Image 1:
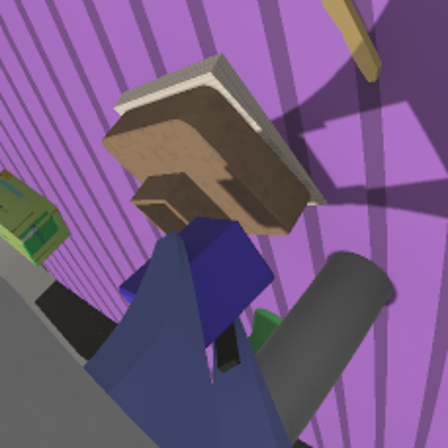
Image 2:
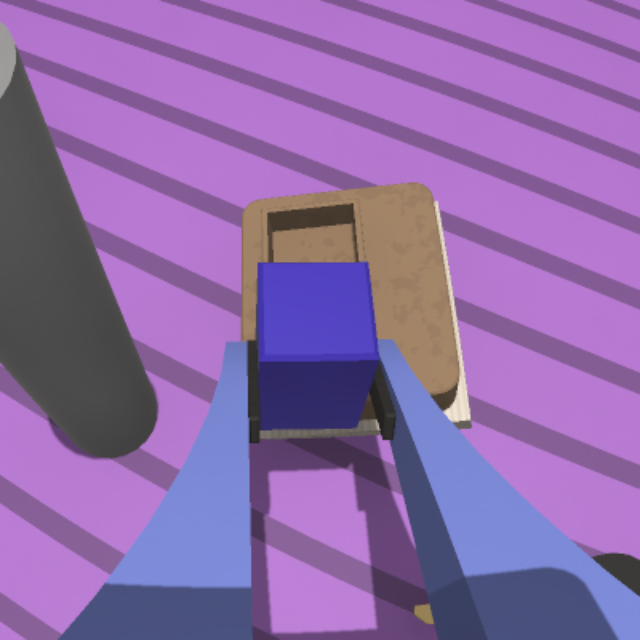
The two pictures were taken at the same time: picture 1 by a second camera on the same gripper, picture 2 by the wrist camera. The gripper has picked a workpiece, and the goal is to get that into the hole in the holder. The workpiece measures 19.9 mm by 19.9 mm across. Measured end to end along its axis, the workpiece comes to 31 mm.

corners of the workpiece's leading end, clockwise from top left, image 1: (202, 216), (237, 220), (273, 273), (236, 265)
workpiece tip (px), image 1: (237, 244)
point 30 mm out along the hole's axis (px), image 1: (116, 300)
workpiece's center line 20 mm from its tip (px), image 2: (312, 339)
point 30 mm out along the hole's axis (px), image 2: (295, 166)
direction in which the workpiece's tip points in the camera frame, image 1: [0.70, -0.57, 0.44]
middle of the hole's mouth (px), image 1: (171, 224)

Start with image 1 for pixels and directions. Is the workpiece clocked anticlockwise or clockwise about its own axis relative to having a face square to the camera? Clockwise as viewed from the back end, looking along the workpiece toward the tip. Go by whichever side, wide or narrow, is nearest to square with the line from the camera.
clockwise
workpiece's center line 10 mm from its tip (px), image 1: (211, 269)

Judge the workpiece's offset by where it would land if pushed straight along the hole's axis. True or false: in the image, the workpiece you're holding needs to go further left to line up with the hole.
True
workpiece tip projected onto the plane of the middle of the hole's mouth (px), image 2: (306, 392)

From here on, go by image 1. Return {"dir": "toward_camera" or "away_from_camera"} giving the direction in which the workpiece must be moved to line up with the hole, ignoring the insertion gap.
{"dir": "away_from_camera"}
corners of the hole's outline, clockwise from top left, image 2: (267, 212), (353, 203), (360, 279), (268, 288)
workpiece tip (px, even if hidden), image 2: (304, 386)
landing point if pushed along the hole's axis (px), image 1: (244, 233)

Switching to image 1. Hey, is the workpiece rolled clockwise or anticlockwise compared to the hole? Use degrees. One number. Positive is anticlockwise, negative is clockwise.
1

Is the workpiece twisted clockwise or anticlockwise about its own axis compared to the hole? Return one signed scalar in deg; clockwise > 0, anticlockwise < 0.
-1

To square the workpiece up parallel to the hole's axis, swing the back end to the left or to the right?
right
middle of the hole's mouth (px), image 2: (312, 244)

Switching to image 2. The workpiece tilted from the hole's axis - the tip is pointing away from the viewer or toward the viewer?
toward

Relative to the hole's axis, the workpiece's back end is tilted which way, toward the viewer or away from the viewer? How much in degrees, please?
away, 2°

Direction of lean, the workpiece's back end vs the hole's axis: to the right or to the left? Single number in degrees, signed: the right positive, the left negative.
12
